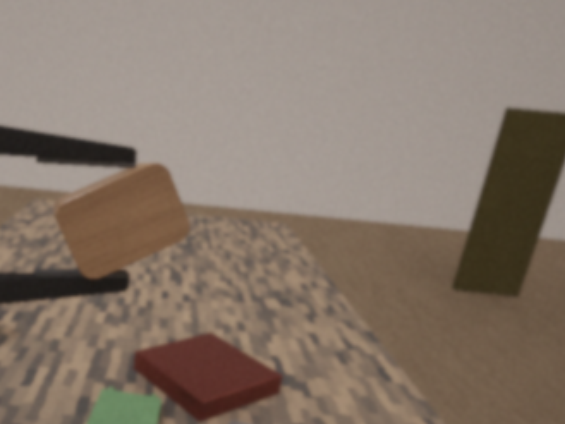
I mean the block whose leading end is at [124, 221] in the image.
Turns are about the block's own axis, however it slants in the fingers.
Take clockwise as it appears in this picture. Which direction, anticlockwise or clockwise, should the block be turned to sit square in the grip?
Clockwise

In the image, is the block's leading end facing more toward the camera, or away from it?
Toward
